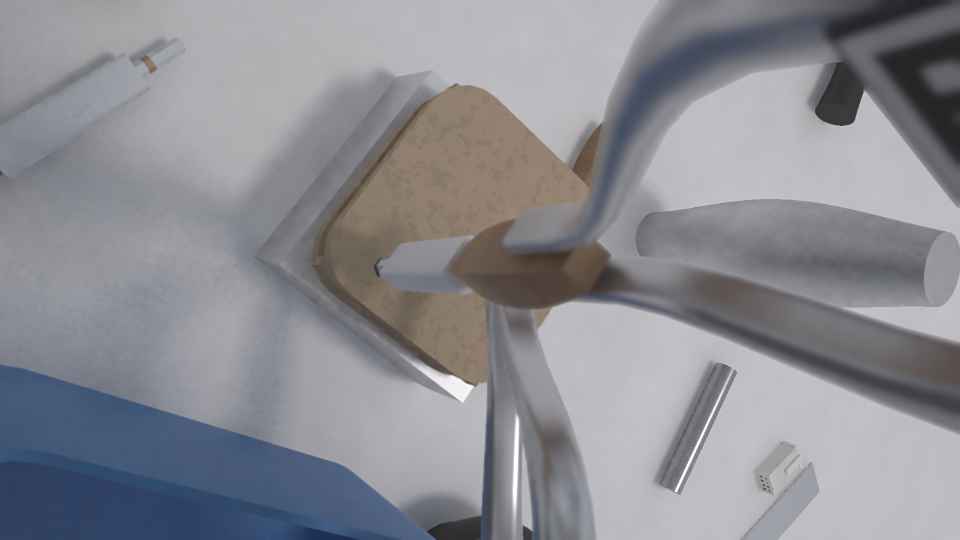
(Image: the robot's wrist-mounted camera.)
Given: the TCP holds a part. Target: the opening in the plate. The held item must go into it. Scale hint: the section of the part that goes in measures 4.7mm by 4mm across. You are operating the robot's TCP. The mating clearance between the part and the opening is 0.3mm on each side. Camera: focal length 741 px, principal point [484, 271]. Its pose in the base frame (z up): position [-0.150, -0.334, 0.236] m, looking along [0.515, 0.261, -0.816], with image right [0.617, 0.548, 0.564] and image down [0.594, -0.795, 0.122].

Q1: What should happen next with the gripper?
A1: It's lined up and straight, so push it straight in.
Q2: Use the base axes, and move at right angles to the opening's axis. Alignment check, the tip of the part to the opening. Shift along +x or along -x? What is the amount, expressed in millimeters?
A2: 0.0 mm
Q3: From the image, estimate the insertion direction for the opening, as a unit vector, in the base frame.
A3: [0.20, 0.00, -0.98]
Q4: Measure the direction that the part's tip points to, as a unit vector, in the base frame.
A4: [0.20, 0.00, -0.98]
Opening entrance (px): [383, 268]
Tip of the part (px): [384, 267]
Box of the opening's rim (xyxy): [374, 259, 392, 276]
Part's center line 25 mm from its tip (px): [414, 266]
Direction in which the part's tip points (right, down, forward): [-0.43, 0.00, 0.90]
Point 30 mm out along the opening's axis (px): [420, 267]
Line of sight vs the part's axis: 18°
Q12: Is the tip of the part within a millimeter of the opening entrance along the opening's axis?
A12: Yes
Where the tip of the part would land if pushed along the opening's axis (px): [383, 267]
